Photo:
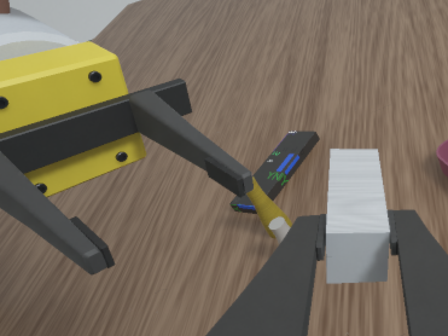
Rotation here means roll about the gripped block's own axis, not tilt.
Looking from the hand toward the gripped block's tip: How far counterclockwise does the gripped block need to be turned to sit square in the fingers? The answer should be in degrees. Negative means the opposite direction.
4
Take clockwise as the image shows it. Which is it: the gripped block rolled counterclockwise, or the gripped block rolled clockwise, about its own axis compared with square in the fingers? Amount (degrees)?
4 deg clockwise
